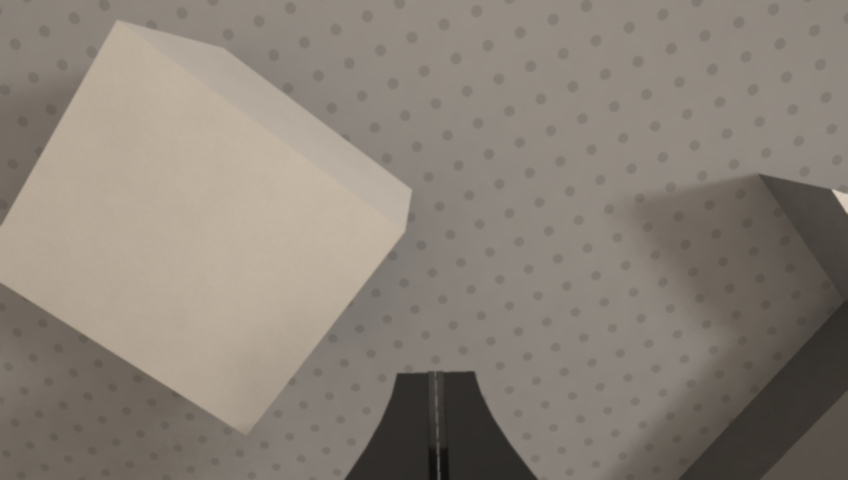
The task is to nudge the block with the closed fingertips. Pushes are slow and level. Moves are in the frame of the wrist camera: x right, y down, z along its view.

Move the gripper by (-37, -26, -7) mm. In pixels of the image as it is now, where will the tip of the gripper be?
(271, 280)

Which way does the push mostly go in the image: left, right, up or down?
left

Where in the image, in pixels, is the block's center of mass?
(233, 221)

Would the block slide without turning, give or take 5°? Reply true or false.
true
